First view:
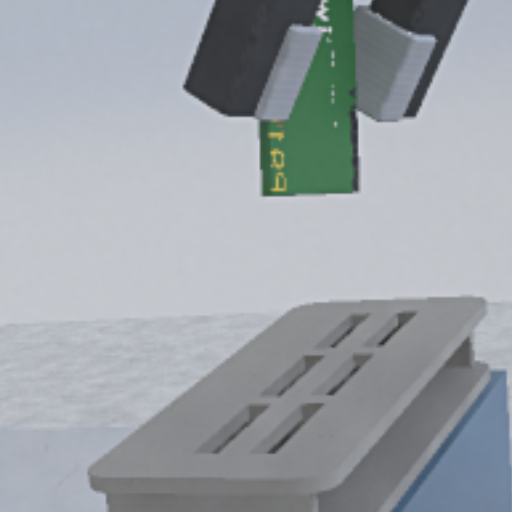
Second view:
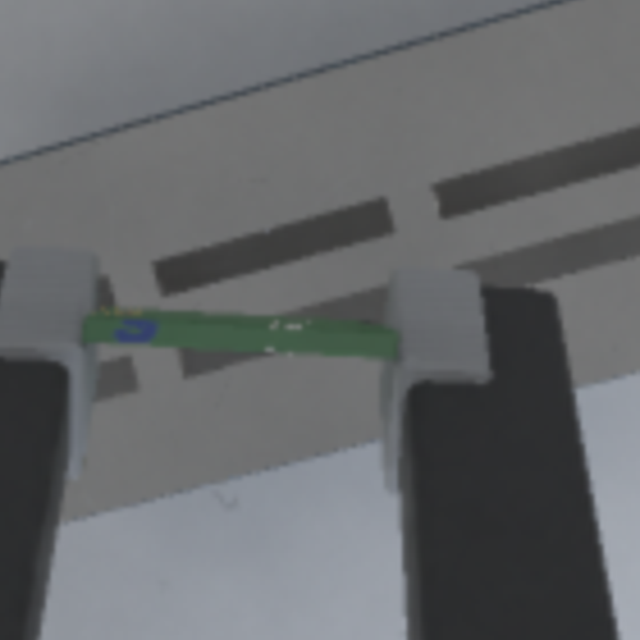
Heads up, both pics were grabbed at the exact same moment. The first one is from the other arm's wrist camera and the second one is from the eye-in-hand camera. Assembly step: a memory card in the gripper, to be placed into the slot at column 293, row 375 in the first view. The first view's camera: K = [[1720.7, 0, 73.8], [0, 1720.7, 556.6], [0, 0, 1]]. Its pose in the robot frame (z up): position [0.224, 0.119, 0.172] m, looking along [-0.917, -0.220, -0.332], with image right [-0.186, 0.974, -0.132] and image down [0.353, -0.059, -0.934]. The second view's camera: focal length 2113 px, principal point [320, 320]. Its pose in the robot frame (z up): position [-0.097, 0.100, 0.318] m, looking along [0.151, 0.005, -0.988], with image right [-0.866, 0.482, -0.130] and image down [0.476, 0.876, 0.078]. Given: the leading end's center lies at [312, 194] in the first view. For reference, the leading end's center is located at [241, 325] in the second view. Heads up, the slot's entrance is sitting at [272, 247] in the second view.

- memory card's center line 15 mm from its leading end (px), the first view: [308, 99]
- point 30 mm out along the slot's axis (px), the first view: [276, 198]
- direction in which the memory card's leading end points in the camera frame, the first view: [0.07, 0.98, 0.18]
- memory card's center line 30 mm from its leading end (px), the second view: [241, 336]
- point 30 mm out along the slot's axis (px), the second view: [222, 262]
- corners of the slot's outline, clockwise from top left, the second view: [151, 261], [385, 196], [396, 233], [161, 298]
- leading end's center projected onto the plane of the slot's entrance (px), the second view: [289, 302]
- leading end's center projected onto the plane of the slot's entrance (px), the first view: [327, 373]

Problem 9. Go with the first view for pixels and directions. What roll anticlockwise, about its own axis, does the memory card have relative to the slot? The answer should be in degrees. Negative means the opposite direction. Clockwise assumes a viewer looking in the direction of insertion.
-19

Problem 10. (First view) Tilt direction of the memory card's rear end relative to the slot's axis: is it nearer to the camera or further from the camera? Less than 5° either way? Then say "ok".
further

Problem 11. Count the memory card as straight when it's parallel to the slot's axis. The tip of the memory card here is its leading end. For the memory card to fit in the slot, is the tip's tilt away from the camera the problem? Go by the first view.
No

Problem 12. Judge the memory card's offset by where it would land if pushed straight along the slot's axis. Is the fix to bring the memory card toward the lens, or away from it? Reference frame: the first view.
Away from the lens, 1.7 mm.

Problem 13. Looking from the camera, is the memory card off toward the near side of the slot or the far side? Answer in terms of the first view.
Near side

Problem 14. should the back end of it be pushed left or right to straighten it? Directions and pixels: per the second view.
left

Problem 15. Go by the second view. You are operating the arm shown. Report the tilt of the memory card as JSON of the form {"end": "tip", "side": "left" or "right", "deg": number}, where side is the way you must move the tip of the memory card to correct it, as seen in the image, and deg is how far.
{"end": "tip", "side": "right", "deg": 9}

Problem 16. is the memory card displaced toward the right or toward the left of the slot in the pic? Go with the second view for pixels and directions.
toward the right

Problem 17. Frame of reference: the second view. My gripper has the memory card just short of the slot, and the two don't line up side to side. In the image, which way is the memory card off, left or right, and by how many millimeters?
Right, 1.8 mm
